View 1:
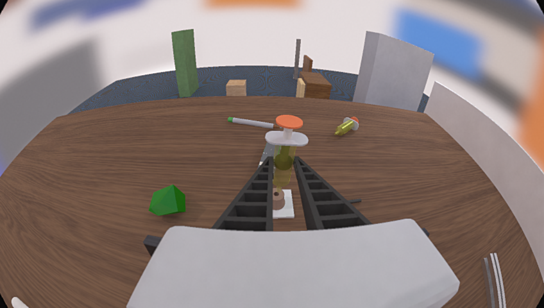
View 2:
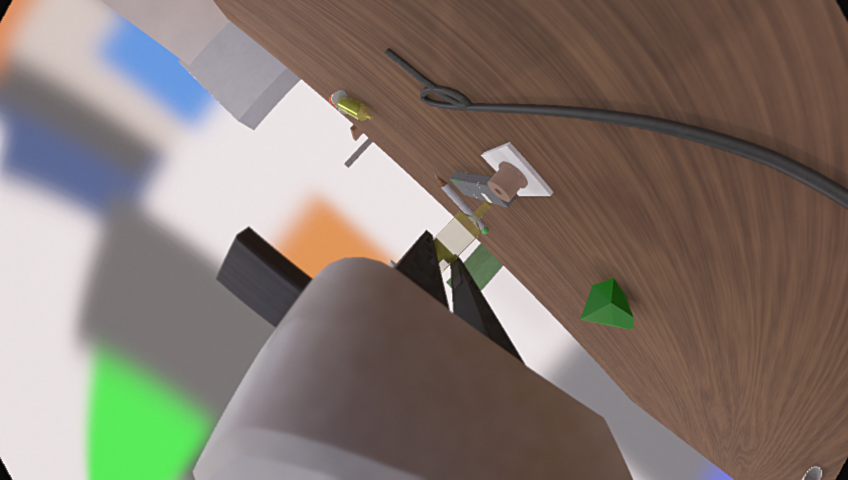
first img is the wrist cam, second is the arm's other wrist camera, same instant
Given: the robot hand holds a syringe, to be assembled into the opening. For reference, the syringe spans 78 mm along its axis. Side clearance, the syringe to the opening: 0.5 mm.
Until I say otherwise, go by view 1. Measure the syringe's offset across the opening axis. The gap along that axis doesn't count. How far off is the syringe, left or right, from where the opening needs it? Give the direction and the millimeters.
2.1 mm right
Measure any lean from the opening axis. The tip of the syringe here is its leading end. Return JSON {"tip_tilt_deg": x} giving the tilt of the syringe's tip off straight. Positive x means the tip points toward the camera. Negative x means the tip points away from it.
{"tip_tilt_deg": 1.8}
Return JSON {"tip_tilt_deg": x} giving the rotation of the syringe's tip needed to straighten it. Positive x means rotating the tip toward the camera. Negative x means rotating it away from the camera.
{"tip_tilt_deg": -1.8}
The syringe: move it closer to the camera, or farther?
Farther
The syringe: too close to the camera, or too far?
Too close
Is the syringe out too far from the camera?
No
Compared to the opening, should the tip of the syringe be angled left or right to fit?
Right.
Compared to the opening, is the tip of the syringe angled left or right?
Left.
